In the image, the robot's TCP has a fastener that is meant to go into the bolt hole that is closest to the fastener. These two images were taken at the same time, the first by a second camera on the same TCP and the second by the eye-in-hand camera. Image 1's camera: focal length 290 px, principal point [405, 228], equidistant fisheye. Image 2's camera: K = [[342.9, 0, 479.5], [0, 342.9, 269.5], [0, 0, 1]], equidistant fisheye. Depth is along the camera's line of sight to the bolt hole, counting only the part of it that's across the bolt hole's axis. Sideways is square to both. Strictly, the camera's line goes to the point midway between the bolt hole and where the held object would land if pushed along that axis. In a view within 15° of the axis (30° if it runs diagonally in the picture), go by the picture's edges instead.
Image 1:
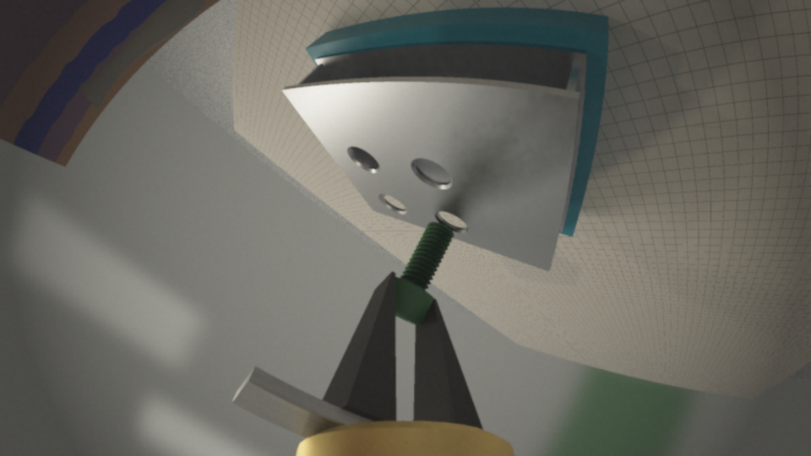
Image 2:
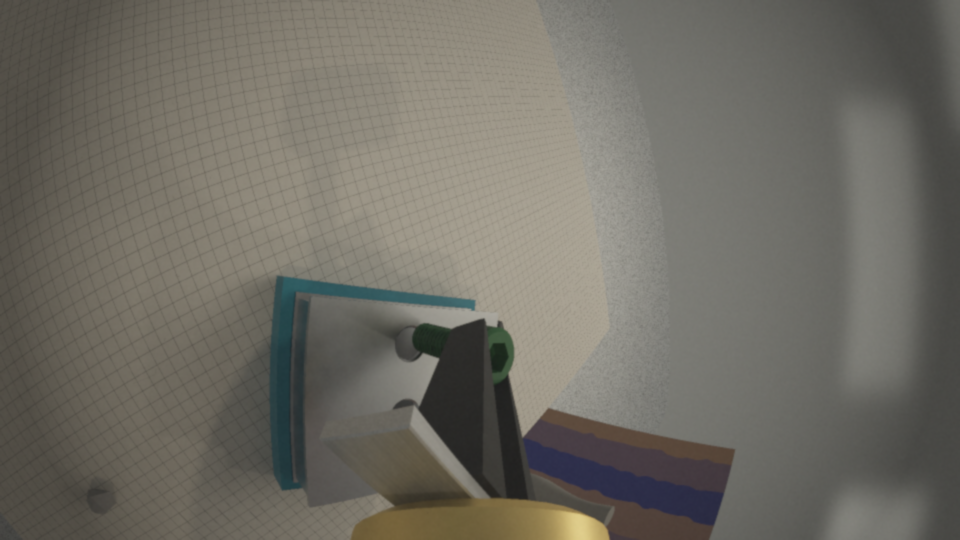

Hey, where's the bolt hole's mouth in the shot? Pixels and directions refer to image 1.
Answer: [451, 222]

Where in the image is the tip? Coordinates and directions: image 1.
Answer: [441, 229]

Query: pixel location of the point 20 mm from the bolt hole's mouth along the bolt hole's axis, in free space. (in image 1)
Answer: [437, 248]

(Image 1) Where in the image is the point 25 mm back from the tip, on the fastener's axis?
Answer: [425, 261]

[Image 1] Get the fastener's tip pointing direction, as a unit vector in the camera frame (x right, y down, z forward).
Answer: [0.46, -0.83, 0.33]

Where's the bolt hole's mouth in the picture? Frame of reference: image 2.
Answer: [410, 344]

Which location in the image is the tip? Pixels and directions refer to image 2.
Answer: [424, 337]

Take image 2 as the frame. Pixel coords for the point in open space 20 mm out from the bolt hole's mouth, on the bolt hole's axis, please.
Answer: [430, 350]

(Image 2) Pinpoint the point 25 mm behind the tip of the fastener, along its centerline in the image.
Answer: [448, 344]

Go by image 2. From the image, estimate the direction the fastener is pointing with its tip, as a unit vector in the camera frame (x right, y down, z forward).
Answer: [-0.69, -0.01, 0.72]

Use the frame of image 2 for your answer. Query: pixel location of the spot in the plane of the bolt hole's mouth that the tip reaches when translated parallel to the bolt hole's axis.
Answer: [419, 336]

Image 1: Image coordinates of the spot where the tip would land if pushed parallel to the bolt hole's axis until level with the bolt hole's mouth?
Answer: [444, 223]

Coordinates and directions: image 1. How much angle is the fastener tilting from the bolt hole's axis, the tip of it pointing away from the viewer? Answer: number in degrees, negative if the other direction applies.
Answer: 1

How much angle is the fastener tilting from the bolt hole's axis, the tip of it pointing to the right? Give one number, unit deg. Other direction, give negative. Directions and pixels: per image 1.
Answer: -2

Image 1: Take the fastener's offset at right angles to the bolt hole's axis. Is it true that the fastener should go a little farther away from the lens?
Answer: No
